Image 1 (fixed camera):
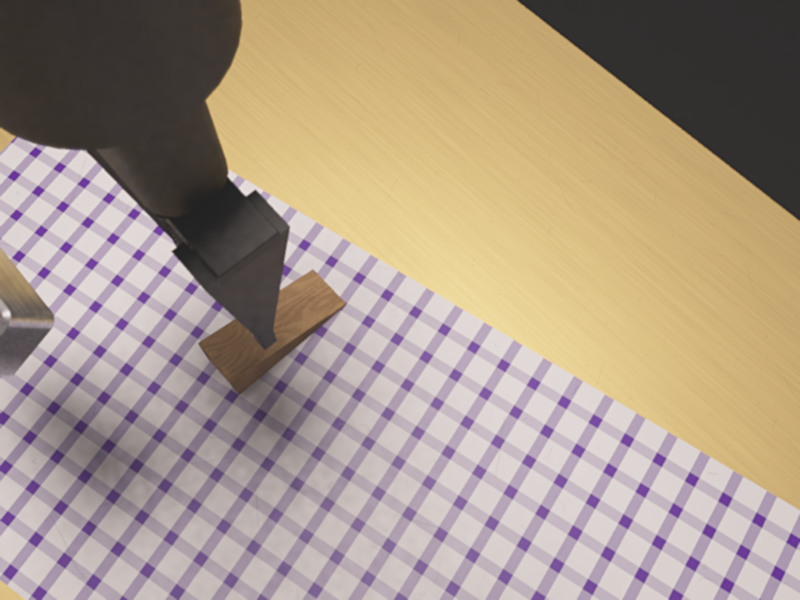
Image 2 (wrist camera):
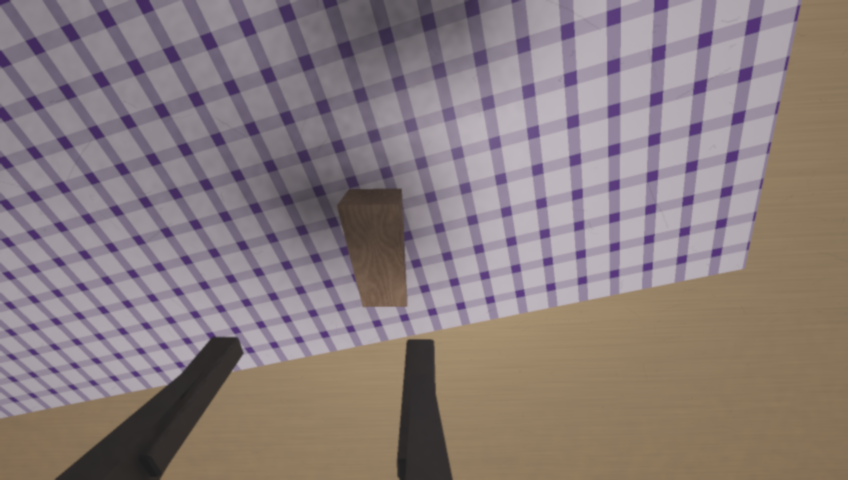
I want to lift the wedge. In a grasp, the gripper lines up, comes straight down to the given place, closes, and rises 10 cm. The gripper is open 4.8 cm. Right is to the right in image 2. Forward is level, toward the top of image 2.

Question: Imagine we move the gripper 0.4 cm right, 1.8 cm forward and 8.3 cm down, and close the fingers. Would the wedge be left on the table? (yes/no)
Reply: no

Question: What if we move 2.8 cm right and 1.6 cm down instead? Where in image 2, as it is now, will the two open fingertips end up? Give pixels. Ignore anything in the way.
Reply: (348, 309) and (491, 311)

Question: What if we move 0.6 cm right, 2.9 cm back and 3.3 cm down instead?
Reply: (313, 338) and (426, 339)

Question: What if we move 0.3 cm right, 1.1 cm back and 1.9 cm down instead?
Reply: (286, 327) and (418, 329)
